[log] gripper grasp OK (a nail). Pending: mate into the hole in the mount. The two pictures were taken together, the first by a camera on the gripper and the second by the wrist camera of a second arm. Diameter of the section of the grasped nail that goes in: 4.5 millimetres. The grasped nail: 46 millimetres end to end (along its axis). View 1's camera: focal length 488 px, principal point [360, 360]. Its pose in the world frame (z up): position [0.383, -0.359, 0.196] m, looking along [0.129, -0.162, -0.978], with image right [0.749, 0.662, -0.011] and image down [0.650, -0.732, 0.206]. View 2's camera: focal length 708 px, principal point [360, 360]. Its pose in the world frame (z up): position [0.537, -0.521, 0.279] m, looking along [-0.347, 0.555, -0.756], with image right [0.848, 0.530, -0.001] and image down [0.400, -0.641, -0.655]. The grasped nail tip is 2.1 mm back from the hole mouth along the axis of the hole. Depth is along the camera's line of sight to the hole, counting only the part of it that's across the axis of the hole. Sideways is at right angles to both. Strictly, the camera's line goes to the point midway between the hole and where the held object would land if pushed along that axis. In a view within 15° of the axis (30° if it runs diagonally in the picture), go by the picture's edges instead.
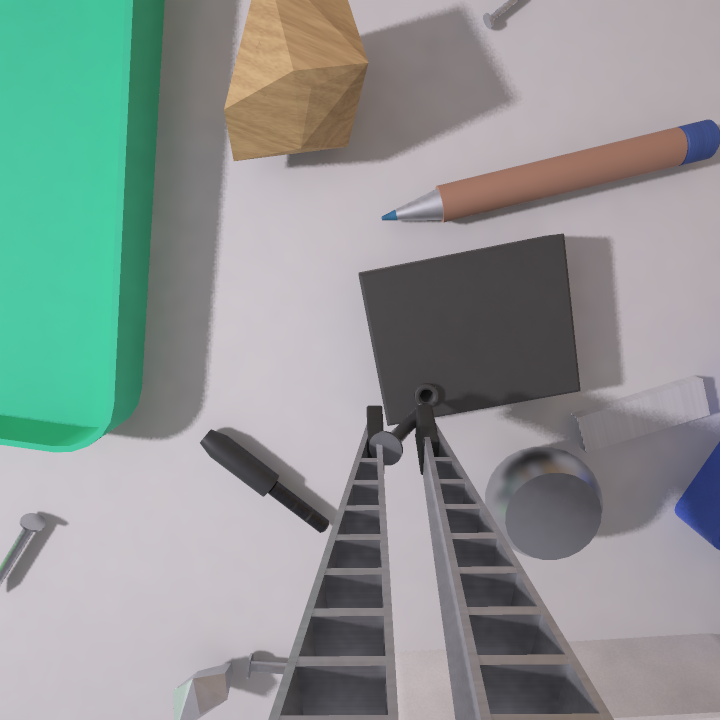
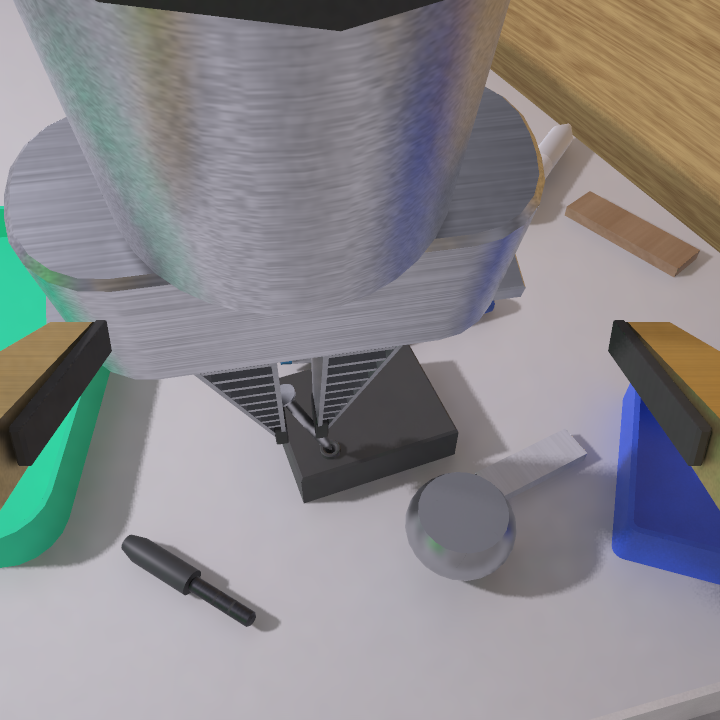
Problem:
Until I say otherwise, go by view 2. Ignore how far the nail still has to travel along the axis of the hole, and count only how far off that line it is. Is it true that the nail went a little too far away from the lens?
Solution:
No
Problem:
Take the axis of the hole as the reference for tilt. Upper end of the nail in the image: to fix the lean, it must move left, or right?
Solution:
right
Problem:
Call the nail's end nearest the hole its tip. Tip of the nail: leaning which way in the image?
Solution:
Right
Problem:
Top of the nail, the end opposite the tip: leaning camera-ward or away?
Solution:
Camera-ward
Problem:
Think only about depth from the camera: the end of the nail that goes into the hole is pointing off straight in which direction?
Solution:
Away from the camera
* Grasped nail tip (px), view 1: [428, 404]
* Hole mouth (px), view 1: [427, 396]
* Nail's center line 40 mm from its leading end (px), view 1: [391, 442]
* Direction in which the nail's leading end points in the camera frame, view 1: [0.39, -0.20, 0.90]
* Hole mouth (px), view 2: [330, 447]
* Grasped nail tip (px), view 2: [331, 449]
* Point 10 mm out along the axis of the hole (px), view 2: [329, 434]
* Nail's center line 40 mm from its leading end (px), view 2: [289, 402]
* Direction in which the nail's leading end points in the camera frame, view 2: [0.38, 0.55, 0.75]
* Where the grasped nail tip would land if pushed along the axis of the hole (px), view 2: [331, 452]
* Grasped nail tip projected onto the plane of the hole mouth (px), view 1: [427, 402]
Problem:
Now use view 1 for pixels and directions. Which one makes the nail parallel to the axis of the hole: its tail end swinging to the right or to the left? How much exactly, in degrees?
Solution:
Right, 21°
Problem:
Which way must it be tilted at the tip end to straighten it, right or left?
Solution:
left
